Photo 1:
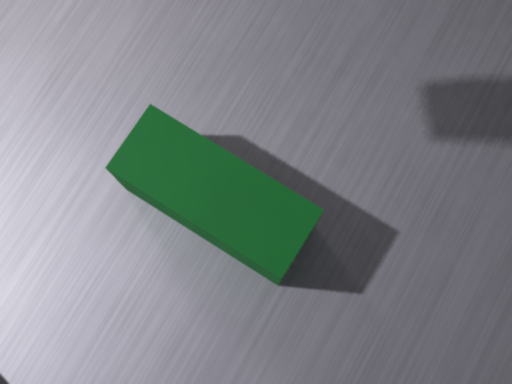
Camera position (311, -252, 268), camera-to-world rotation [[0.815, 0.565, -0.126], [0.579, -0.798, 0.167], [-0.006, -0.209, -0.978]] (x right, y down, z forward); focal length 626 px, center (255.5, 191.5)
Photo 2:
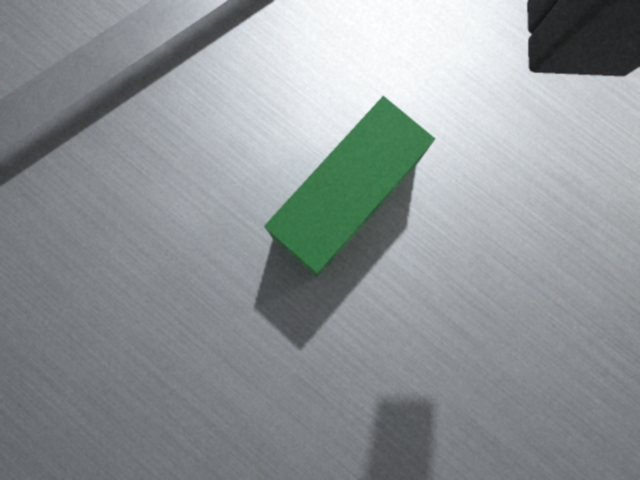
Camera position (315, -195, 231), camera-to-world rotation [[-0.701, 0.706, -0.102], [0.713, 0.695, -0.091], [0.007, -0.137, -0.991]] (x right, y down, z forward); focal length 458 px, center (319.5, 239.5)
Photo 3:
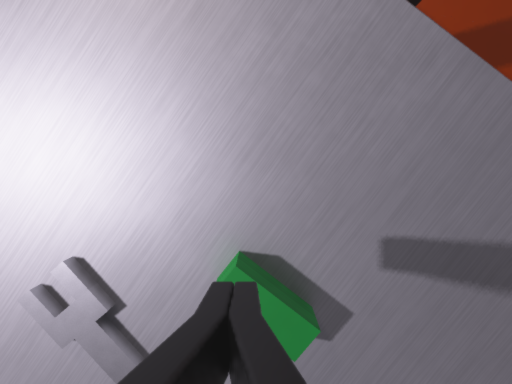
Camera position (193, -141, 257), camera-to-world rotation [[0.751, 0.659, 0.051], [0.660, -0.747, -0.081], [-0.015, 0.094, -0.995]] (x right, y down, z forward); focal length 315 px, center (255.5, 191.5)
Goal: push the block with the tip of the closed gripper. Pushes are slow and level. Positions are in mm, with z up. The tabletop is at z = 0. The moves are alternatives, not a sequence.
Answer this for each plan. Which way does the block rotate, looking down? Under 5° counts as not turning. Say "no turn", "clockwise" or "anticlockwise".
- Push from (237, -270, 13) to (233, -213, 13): clockwise
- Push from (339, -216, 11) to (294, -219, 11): no turn
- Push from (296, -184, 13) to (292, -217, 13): clockwise
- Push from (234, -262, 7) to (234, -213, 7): clockwise
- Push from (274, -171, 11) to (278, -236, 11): clockwise
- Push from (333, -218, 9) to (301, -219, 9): no turn
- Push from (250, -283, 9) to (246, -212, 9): clockwise
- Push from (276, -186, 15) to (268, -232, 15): clockwise
